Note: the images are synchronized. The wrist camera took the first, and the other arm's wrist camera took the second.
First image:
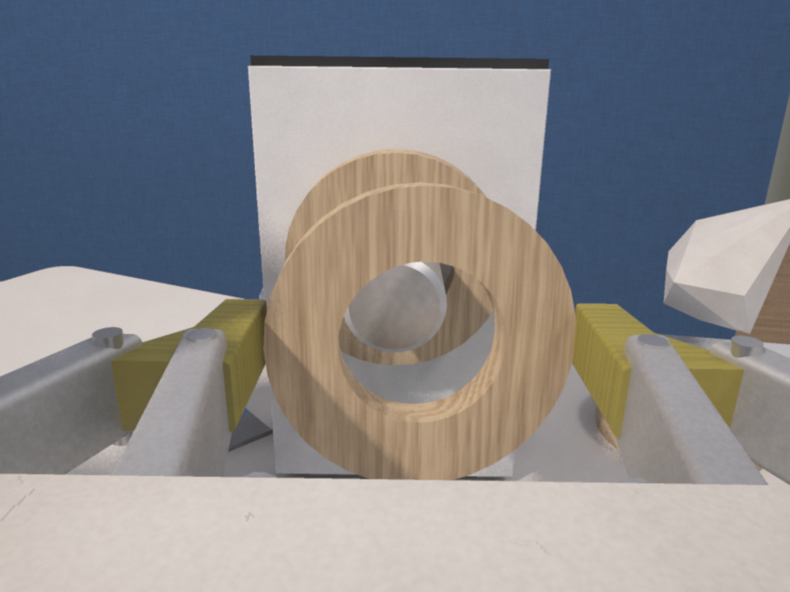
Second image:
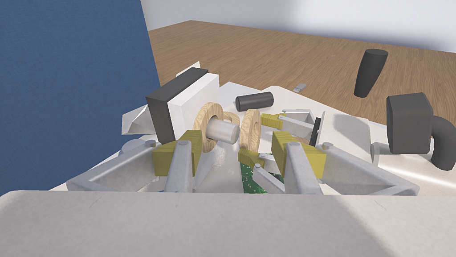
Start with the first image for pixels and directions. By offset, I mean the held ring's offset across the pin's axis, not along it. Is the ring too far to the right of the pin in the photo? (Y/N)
Y

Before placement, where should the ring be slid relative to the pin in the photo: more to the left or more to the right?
It should be slid more to the left.

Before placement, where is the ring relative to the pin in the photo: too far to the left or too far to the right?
It's too far to the right.

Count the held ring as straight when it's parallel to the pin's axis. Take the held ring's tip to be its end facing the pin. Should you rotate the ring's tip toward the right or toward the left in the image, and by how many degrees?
Toward the right, 6°

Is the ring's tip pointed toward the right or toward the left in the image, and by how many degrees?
Toward the left, 6°

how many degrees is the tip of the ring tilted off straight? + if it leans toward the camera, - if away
-6°
